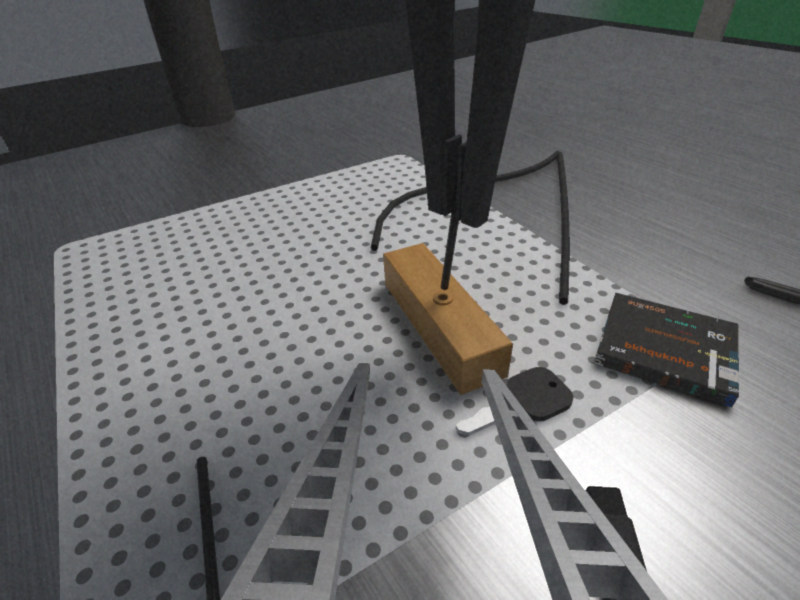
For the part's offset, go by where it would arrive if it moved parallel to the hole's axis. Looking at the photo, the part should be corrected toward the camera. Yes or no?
Yes
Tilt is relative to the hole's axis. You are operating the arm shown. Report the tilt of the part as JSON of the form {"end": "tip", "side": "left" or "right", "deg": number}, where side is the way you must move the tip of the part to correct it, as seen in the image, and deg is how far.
{"end": "tip", "side": "right", "deg": 6}
